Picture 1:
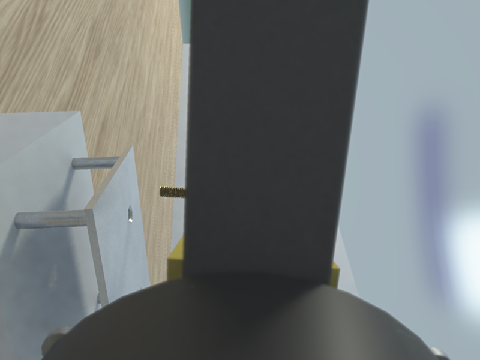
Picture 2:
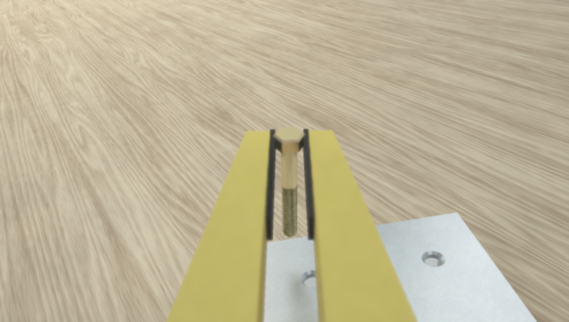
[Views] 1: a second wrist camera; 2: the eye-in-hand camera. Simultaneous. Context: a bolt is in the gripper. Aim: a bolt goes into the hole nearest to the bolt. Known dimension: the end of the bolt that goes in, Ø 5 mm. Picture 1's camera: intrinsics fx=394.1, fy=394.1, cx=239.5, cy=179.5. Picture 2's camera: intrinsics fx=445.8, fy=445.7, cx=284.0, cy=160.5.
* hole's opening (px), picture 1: (130, 214)
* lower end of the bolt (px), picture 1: (160, 191)
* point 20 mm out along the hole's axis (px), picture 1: (180, 212)
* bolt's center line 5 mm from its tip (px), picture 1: (171, 192)
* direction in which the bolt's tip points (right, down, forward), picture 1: [-1.00, -0.06, -0.02]
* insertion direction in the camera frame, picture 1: [-1.00, 0.04, -0.06]
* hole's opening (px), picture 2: (312, 278)
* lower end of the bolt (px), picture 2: (289, 232)
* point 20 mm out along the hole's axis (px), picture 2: (307, 230)
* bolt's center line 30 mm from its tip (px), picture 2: (289, 157)
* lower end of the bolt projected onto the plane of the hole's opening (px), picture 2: (293, 257)
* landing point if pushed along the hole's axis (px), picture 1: (133, 192)
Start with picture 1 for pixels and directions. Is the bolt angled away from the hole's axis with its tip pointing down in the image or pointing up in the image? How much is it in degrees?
up, 6°
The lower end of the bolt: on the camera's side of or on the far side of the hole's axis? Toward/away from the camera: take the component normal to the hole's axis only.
far side
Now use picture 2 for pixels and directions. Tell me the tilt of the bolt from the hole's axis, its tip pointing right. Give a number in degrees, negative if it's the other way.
-5
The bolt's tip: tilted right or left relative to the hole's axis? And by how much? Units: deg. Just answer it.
left, 5°
